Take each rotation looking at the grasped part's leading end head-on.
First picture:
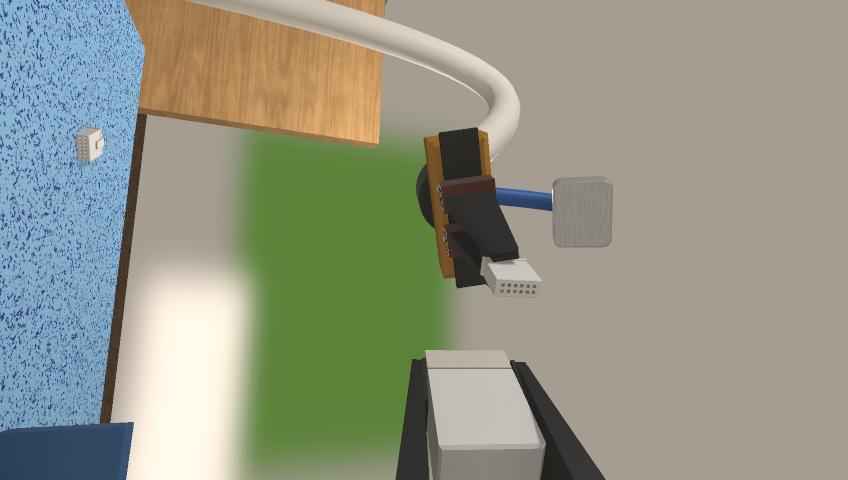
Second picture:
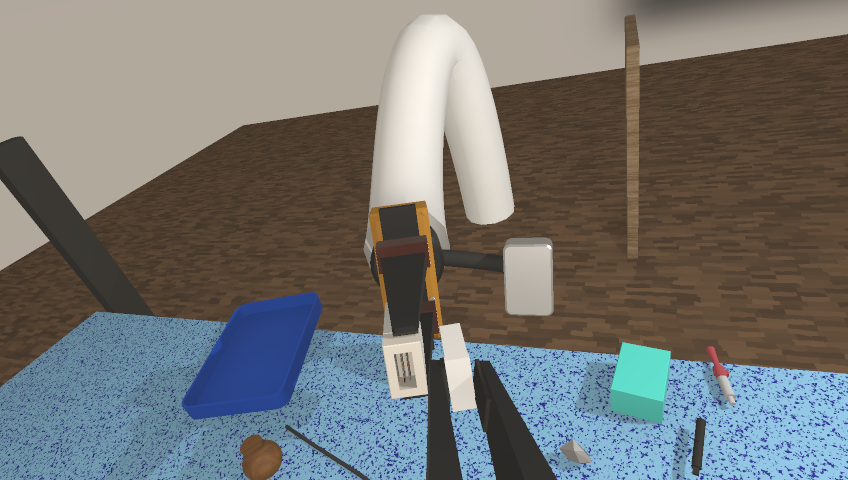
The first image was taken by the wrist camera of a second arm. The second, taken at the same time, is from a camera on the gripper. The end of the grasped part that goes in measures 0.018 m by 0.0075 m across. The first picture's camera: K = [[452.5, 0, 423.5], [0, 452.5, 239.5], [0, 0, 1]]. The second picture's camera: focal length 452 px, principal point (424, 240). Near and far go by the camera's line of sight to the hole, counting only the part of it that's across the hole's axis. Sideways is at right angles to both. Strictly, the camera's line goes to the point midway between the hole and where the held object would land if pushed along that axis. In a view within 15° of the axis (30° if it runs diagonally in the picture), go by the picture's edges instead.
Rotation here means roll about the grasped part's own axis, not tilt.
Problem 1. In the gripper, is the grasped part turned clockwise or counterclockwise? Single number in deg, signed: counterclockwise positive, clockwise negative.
-12

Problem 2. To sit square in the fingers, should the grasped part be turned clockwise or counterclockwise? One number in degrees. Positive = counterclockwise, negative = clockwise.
+12
